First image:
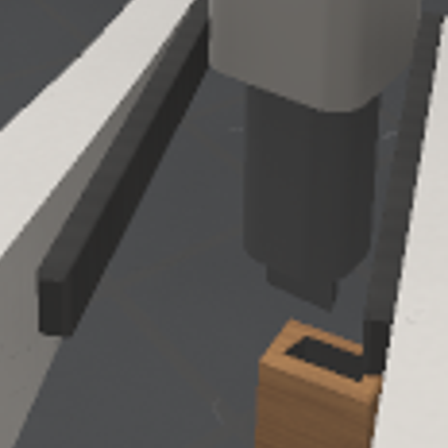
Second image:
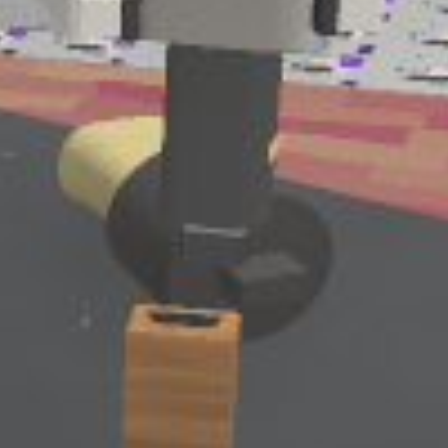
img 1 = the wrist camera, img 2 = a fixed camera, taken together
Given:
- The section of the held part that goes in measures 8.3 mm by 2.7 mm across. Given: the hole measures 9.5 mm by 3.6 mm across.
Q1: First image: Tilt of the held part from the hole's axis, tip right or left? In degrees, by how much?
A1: right, 1°

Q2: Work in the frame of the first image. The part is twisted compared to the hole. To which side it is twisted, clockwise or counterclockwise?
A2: Clockwise

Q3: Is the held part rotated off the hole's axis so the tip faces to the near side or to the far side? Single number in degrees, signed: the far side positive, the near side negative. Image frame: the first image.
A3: +1

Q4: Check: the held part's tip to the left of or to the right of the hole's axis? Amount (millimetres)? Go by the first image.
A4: left, 3 mm

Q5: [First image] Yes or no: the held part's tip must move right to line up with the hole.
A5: yes
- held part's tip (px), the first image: (305, 290)
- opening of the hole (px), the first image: (328, 356)
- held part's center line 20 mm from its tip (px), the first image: (312, 129)
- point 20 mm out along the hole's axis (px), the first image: (339, 198)
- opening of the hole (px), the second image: (183, 319)
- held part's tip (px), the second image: (212, 261)
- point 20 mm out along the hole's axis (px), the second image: (190, 164)
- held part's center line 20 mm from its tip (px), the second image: (222, 100)
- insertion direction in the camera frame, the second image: [0.02, 0.88, 0.48]
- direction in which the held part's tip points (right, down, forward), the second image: [0.01, 0.89, 0.46]
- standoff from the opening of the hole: 8 mm
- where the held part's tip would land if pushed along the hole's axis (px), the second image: (208, 319)
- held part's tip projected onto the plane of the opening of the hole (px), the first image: (301, 350)
